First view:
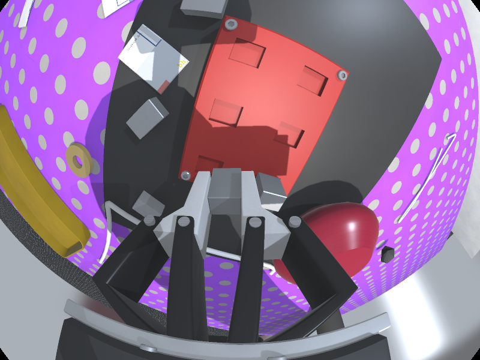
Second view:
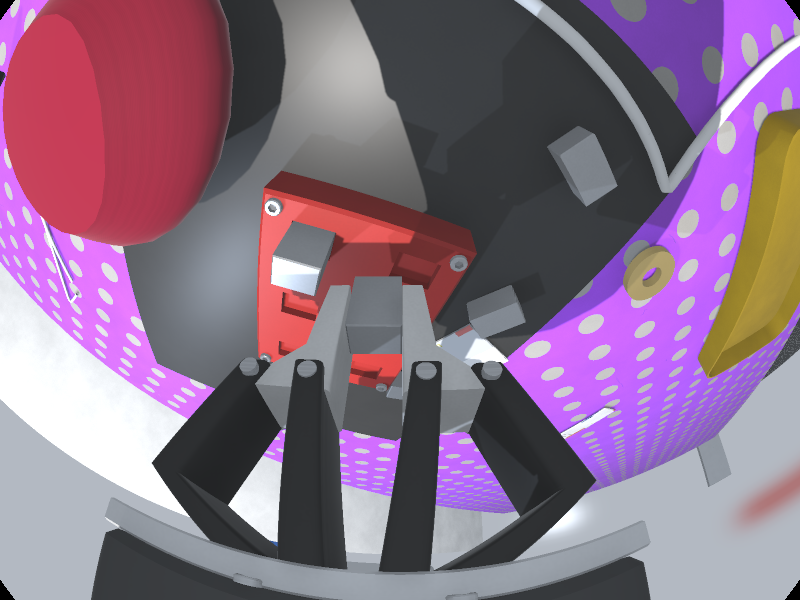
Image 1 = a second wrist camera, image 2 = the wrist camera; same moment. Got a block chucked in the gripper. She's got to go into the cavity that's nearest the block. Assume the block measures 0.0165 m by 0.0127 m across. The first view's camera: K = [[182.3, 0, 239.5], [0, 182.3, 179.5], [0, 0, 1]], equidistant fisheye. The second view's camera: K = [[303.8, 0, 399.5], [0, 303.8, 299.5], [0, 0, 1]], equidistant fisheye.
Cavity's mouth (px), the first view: (208, 167)
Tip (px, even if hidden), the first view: (227, 176)
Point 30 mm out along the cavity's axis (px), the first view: (202, 194)
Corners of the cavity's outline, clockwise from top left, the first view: (198, 154), (224, 162), (218, 178), (194, 172)
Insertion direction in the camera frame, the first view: [-0.04, -0.54, 0.84]
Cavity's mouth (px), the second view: (414, 271)
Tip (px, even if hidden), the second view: (379, 290)
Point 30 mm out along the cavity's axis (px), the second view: (414, 330)
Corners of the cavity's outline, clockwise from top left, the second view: (399, 251), (441, 265), (427, 289), (387, 277)
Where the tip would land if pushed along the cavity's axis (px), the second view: (381, 270)
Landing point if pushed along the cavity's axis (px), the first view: (228, 167)
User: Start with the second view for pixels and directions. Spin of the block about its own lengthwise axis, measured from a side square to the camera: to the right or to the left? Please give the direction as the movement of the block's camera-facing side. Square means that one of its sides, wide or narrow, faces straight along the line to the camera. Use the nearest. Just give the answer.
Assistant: Left
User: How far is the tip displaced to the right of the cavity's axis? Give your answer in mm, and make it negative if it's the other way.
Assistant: -12.8
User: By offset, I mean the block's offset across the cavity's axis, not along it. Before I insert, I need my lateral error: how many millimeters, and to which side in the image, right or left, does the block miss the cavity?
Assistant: 12.8 mm, left
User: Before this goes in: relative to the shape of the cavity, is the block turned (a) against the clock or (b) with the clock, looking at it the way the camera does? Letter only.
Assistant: a
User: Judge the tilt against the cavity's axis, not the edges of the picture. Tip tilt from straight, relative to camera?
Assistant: 5.6° away from the camera.
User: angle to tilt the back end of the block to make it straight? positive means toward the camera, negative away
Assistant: -5.6°
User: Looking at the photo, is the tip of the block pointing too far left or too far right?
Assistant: It's pointing too far left.
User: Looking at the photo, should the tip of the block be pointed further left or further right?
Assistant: It should be pointed further right.
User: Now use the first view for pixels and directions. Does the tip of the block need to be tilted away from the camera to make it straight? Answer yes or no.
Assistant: yes
